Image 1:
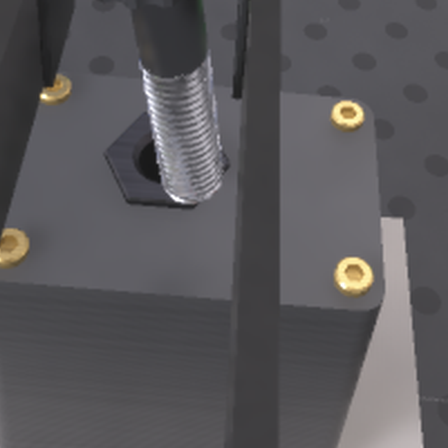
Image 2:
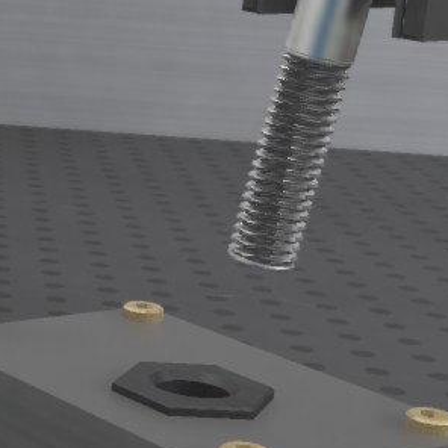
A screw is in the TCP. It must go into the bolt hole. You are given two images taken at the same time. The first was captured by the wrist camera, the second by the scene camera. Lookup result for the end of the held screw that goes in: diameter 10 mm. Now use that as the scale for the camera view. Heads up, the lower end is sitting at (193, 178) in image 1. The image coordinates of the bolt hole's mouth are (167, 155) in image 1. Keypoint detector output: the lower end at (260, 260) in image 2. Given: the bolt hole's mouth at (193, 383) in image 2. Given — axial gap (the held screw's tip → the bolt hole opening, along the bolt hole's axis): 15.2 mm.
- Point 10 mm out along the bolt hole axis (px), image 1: (169, 119)
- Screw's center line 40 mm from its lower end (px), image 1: (166, 6)
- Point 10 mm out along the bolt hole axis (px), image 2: (201, 314)
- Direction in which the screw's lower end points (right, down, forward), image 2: [-0.19, 0.93, 0.30]
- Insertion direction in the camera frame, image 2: [-0.06, 0.97, 0.23]
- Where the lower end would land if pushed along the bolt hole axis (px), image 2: (247, 360)
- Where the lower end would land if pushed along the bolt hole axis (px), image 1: (188, 234)

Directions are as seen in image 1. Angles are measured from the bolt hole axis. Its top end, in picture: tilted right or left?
left

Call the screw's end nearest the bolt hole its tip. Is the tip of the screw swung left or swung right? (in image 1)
It's swung right.

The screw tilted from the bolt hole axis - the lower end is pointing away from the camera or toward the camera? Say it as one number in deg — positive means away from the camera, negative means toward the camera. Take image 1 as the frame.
3.6

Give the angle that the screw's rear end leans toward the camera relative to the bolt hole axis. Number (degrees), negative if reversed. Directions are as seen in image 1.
3.6

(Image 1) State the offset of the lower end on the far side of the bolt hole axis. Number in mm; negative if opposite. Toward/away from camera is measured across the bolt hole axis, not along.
-16.3

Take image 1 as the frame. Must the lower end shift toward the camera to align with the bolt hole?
No
